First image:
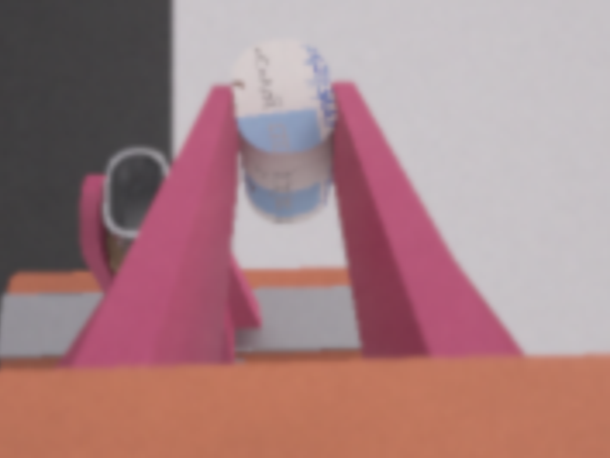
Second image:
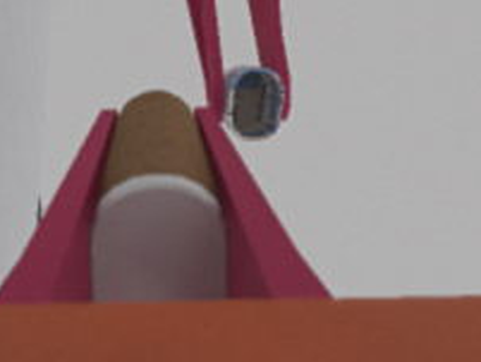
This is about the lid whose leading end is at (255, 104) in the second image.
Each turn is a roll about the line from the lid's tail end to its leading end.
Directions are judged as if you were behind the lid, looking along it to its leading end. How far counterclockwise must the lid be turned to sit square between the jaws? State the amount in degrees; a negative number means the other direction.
-6
